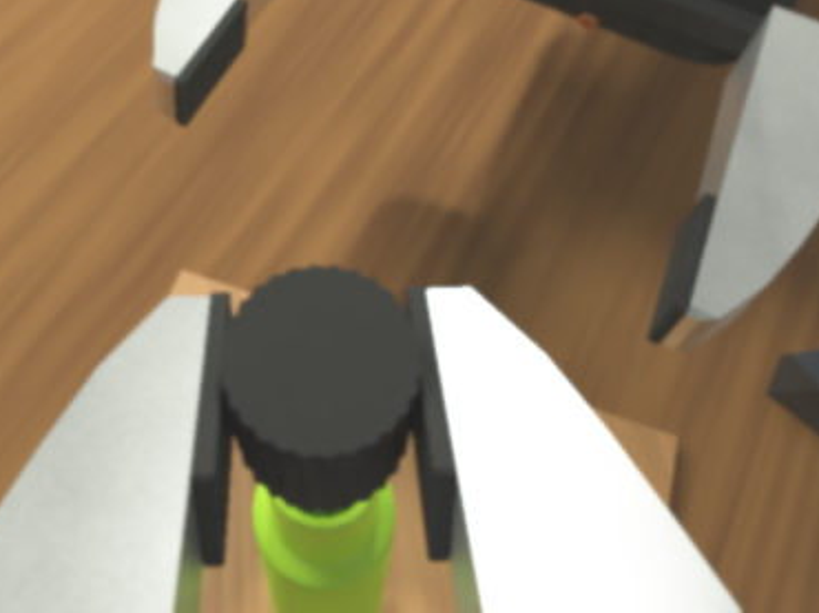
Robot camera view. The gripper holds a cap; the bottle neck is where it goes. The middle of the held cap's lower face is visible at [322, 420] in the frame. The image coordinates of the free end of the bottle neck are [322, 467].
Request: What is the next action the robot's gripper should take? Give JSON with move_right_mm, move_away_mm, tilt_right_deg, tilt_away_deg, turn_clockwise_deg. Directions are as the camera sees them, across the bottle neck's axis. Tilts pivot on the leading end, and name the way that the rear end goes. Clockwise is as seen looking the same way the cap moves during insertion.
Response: {"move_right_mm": -0.1, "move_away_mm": 1.1, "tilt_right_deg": 0, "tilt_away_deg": 0, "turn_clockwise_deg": 0}
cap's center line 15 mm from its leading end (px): [320, 371]
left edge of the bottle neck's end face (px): [264, 469]
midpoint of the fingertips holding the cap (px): [319, 331]
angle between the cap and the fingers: 70°
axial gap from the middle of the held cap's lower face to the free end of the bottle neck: 21.4 mm
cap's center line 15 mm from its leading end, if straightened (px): [320, 371]
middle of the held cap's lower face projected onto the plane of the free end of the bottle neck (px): [323, 475]
